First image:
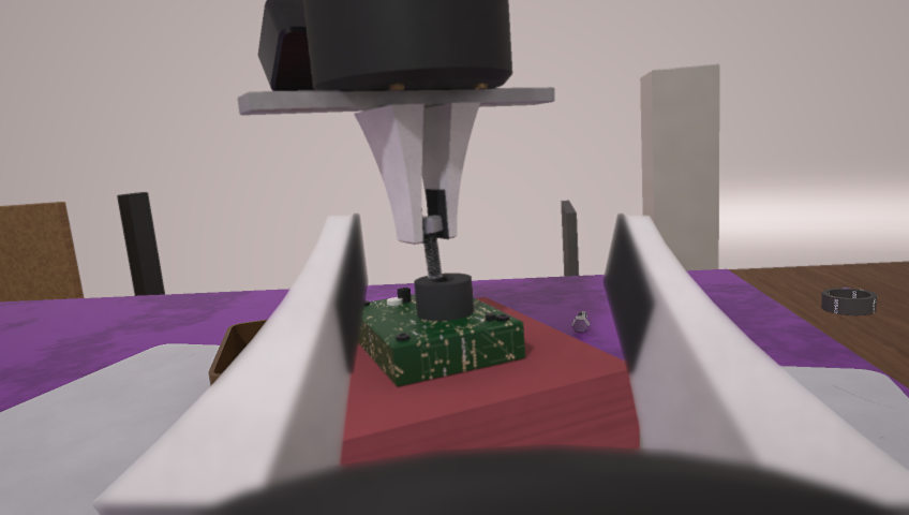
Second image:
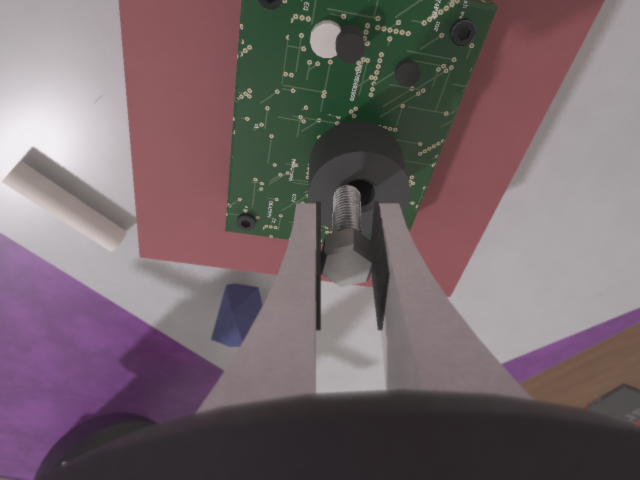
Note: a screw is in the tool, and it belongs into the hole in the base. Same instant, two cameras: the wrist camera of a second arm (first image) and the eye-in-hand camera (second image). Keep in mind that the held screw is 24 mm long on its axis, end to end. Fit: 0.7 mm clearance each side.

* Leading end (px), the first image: (435,277)
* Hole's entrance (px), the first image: (442,279)
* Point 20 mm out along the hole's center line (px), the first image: (438,228)
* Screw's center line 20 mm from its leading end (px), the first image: (428,226)
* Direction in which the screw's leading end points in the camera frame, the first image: [0.12, 0.97, 0.19]
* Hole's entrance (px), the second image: (359,196)
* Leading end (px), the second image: (346,195)
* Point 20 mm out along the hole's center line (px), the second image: (365,257)
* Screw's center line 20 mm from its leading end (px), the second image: (346,256)
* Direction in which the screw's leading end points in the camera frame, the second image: [0.04, -0.63, 0.77]
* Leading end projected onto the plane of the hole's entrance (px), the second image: (346,192)
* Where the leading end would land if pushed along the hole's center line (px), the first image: (435,280)
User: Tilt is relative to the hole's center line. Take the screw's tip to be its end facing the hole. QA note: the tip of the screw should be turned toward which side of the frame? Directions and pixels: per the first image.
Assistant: Left
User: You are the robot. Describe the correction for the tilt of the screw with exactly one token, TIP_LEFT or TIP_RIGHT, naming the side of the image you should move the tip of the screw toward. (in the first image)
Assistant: TIP_LEFT
